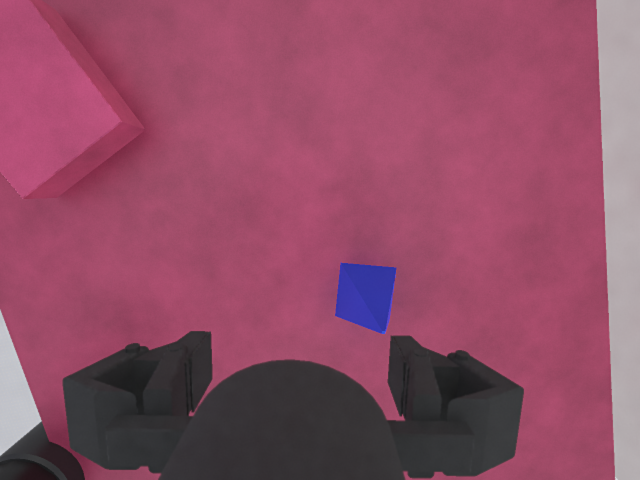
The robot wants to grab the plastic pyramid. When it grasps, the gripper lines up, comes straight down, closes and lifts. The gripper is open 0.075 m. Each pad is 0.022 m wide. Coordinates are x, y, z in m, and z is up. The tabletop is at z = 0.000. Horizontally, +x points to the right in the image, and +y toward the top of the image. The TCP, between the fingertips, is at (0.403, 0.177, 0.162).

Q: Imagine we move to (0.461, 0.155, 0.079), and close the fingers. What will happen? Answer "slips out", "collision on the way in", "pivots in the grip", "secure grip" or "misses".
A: secure grip

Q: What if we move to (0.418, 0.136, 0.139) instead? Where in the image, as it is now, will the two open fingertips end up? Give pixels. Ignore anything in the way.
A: (260, 405) and (404, 407)

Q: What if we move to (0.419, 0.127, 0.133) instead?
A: (266, 412) and (404, 415)

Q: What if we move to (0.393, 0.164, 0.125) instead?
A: (218, 342) and (355, 345)

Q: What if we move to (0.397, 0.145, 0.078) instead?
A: (246, 335) and (352, 337)

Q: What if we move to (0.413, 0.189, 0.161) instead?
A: (235, 327) and (413, 331)

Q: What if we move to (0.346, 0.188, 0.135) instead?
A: (115, 308) and (264, 311)

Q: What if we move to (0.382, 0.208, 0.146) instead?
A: (173, 274) and (338, 278)

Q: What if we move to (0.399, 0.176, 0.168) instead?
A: (198, 366) and (383, 370)
